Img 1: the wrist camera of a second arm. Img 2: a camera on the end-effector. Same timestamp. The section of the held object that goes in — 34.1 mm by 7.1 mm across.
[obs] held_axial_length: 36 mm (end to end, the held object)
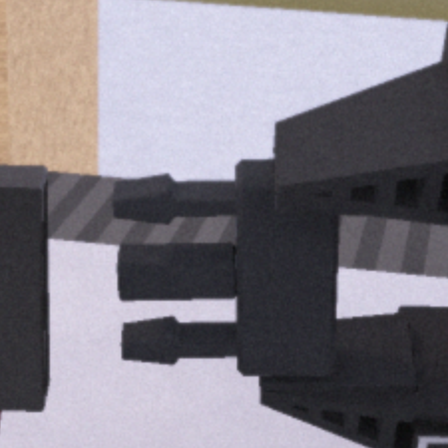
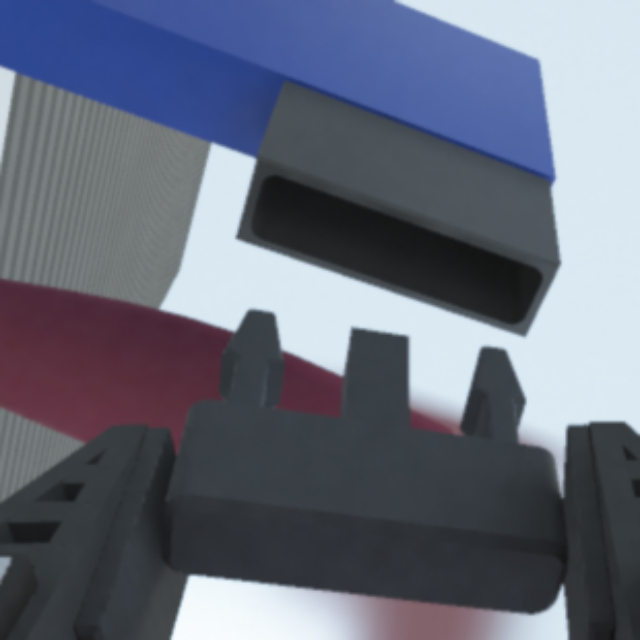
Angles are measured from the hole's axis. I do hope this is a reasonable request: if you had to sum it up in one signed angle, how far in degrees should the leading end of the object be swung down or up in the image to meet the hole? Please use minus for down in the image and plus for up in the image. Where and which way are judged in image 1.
+2°
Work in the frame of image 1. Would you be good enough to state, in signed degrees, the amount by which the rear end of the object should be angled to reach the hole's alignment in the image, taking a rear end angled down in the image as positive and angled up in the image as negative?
+2°
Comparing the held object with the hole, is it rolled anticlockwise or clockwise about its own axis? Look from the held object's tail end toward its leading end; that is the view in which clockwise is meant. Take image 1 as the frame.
Anticlockwise
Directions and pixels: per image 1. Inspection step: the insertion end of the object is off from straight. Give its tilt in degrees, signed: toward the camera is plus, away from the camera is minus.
-2°
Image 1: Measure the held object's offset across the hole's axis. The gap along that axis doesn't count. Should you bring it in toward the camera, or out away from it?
In toward the camera
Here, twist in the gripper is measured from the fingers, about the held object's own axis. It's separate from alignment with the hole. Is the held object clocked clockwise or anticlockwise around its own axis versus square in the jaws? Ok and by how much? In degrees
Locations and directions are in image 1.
13° clockwise
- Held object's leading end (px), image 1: x=118, y=272
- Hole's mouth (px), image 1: x=46, y=290
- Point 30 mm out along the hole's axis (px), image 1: x=232, y=294
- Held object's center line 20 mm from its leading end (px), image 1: x=238, y=270
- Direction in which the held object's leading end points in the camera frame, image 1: [-1.00, 0.02, -0.02]
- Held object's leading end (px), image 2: x=375, y=354
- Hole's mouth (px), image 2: x=399, y=253
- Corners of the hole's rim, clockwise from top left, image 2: x=264, y=170, x=547, y=271, x=520, y=328, x=247, y=235
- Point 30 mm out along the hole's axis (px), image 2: x=384, y=393
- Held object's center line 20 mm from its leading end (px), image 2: x=372, y=458
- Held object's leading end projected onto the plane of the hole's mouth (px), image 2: x=381, y=306
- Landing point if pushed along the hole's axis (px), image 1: x=50, y=271
